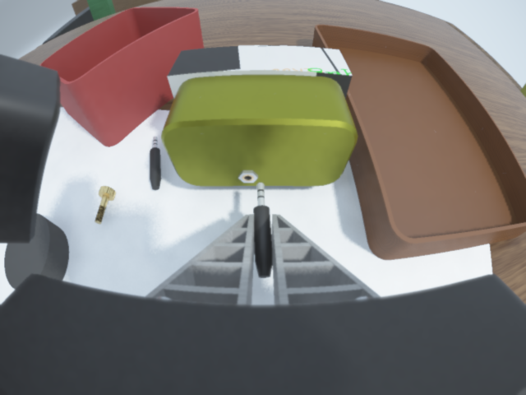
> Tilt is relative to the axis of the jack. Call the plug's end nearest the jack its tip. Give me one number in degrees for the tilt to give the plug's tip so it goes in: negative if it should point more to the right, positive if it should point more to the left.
-2°

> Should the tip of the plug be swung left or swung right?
It should be swung right.

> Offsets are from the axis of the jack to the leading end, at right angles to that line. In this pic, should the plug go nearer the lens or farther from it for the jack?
Farther

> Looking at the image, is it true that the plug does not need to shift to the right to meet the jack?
Yes

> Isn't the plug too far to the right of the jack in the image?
Yes
